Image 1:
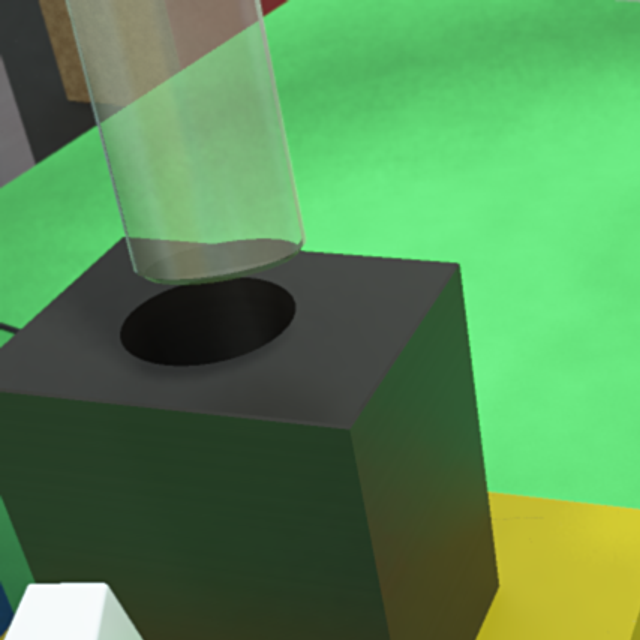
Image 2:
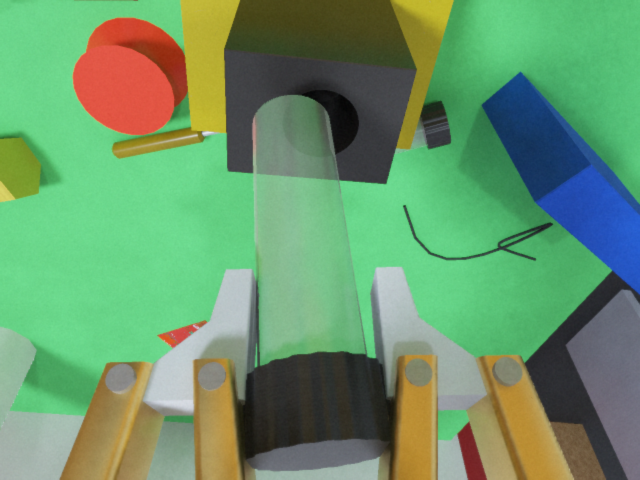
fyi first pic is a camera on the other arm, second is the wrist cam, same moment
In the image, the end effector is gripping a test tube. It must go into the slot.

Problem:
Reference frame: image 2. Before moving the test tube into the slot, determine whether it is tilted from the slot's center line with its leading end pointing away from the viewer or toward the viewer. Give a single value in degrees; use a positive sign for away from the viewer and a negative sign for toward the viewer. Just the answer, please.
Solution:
-11
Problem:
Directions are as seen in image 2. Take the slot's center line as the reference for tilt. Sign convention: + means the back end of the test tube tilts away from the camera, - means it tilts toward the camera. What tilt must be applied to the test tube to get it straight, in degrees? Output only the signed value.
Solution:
-11
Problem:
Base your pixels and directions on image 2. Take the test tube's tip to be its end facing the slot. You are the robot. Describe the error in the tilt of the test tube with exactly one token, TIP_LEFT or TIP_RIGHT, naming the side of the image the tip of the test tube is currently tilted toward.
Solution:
TIP_LEFT
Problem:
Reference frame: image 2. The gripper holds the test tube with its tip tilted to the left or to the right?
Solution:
The tip is tilted to the left.
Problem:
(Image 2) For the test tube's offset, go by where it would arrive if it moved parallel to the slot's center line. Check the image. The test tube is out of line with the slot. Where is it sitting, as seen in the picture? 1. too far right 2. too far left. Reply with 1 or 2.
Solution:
2
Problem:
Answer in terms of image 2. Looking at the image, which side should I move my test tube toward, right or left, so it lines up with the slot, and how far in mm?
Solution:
Right, 8.5 mm
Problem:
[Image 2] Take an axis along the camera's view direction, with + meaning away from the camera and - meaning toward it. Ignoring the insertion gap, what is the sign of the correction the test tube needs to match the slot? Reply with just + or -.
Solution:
+
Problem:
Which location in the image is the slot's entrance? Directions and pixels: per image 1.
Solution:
[208, 319]
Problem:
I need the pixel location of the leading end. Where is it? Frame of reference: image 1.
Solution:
[222, 260]
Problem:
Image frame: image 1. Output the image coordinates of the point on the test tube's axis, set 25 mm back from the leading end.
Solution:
[175, 51]
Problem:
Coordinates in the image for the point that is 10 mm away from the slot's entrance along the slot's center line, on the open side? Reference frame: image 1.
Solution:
[192, 253]
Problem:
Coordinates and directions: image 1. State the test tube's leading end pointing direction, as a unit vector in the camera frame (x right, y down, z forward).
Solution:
[0.10, 0.90, 0.41]
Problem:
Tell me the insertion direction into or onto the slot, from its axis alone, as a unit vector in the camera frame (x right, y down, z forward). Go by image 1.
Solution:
[0.05, 0.80, 0.60]
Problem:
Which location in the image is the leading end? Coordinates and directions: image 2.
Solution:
[291, 123]
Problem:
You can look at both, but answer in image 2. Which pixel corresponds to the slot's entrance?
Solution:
[320, 125]
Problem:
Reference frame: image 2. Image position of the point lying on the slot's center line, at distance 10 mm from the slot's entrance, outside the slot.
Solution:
[321, 143]
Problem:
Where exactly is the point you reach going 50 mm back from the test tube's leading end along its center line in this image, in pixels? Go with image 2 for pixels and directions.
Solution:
[306, 286]
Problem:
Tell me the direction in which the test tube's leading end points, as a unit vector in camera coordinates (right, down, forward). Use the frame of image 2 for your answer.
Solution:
[-0.10, -0.81, 0.58]
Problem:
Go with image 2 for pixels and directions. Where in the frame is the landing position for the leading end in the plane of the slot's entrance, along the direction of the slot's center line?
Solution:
[292, 99]
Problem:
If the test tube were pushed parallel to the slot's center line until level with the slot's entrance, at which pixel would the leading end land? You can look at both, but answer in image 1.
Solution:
[245, 355]
